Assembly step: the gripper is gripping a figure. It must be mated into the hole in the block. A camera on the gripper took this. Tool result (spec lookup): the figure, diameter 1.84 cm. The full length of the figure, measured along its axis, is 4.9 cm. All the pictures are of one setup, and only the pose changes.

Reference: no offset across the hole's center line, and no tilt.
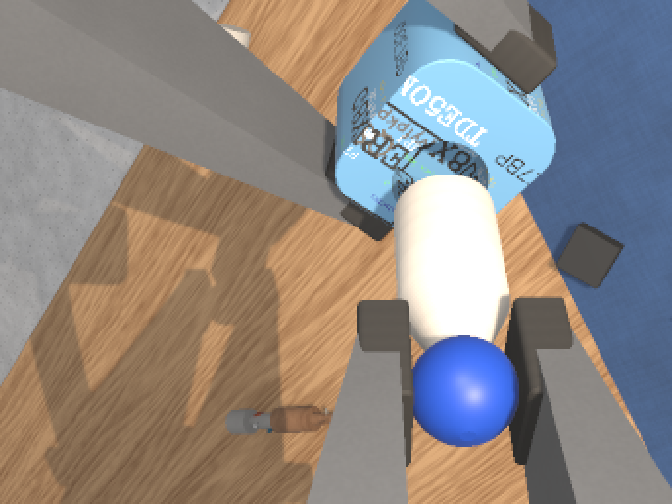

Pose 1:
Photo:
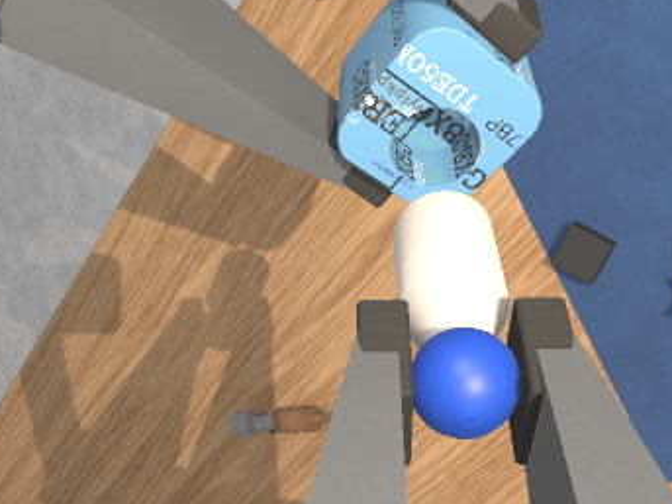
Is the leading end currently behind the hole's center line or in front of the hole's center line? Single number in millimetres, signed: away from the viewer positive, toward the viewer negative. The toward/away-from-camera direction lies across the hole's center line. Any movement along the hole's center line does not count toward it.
+2.7
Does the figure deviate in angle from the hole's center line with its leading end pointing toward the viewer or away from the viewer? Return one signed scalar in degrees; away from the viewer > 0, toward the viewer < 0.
+7
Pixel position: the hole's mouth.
(435, 148)
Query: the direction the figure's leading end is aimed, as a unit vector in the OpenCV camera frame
[-0.01, -0.64, 0.77]

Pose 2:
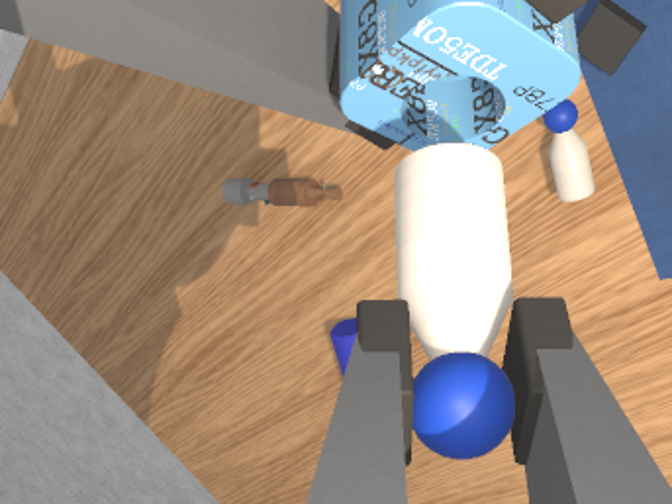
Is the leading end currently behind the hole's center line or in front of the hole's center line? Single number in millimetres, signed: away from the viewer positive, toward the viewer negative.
-1.3
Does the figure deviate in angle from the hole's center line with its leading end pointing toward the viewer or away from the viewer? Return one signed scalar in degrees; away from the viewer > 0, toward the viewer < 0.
0
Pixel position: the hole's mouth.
(452, 110)
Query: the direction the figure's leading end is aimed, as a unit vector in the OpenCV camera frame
[-0.02, -0.94, 0.35]

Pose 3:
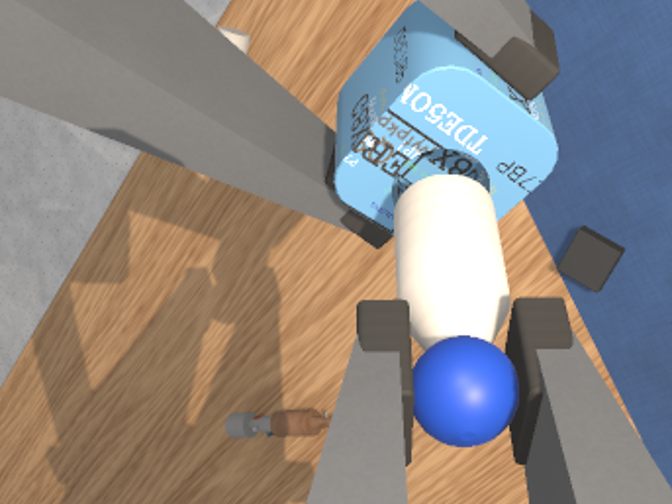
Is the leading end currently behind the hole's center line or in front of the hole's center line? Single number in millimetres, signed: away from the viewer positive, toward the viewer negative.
0.0
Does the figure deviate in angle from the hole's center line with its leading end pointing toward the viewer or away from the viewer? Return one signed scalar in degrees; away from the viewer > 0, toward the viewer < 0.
0
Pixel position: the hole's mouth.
(440, 190)
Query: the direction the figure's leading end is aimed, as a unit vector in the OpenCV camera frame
[-0.02, -0.75, 0.66]

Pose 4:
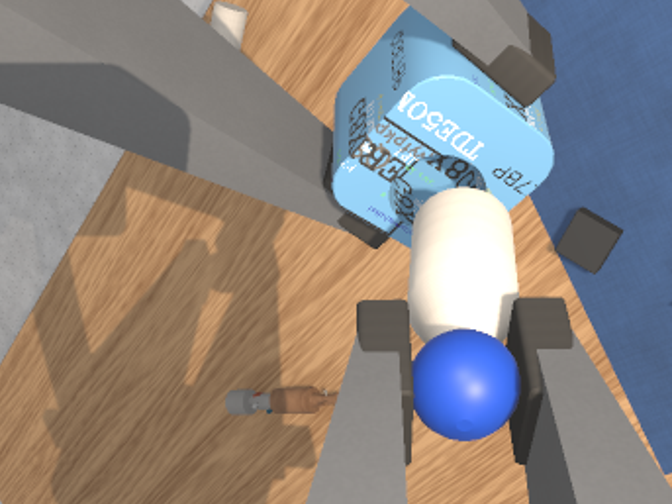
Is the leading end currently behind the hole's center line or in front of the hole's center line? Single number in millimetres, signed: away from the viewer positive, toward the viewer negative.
+2.5
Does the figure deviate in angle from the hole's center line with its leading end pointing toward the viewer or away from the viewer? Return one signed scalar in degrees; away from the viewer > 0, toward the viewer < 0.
+10
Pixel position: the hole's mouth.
(437, 195)
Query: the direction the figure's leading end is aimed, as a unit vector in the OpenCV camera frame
[0.07, -0.67, 0.74]

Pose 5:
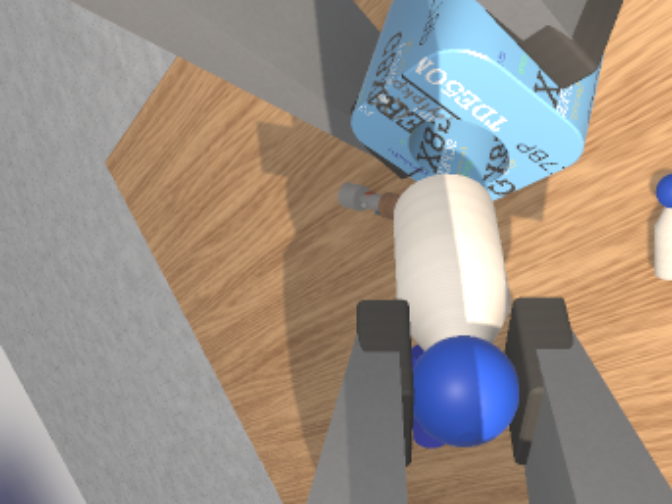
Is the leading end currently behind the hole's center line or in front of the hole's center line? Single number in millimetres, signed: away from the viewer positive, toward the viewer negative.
+6.5
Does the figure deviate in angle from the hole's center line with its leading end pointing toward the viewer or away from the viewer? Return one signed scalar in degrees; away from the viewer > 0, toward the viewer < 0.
+22
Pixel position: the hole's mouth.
(458, 153)
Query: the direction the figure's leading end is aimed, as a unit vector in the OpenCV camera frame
[-0.02, -0.75, 0.66]

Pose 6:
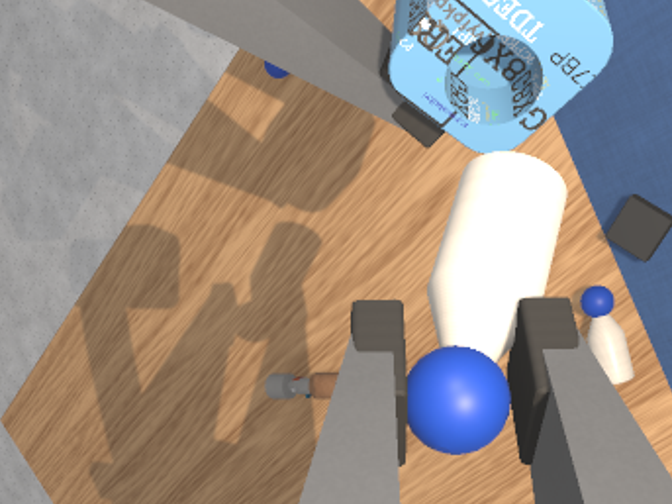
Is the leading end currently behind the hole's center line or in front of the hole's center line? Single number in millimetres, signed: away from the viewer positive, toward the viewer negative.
+5.2
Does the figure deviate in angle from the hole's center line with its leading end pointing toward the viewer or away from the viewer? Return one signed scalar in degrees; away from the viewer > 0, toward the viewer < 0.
-14
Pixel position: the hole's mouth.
(493, 82)
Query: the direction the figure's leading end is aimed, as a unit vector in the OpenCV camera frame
[0.28, -0.87, 0.40]

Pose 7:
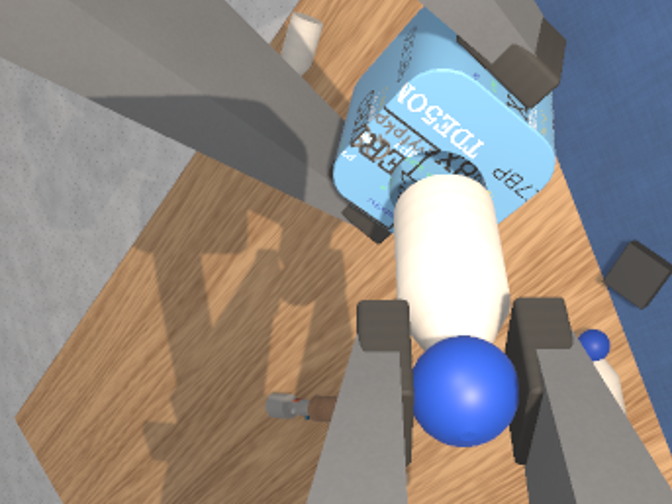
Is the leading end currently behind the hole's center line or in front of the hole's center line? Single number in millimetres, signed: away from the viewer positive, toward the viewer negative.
-0.7
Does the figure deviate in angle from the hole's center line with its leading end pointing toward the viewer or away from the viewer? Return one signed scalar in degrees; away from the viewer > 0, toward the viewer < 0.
+1
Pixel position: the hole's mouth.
(437, 192)
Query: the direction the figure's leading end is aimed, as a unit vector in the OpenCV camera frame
[-0.02, -0.75, 0.66]
